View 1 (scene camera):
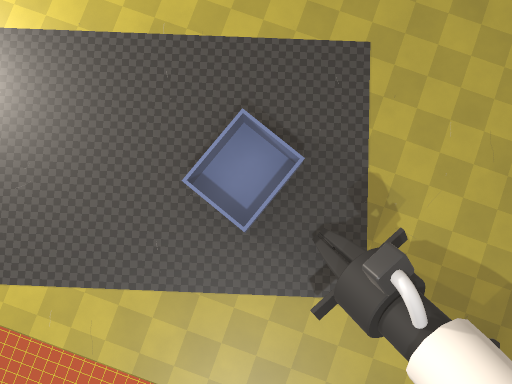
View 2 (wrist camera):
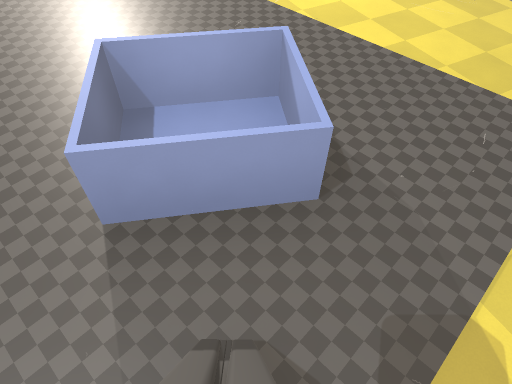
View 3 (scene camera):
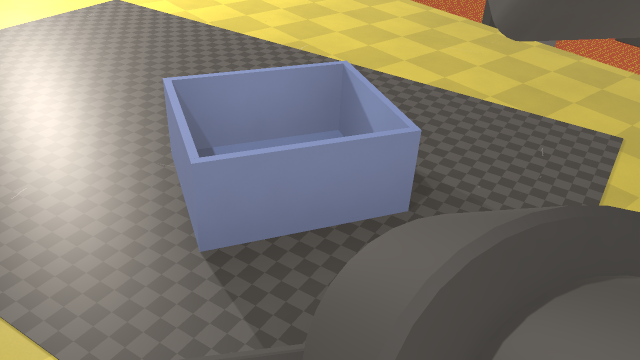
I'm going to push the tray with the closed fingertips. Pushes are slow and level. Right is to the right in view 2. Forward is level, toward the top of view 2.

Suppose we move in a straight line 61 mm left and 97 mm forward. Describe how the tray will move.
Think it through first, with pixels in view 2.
The push goes from (226, 349) to (121, 160).
In view 2, it goes mostly up.
The center of mass is at (204, 125). Projected to the push's height, it's at (206, 139).
The push's line passes left of the center of mass.
Pushing up, left of the center of mass, turns it clockwise.
Answer: It slides, and turns clockwise by about 25° (seen from above).
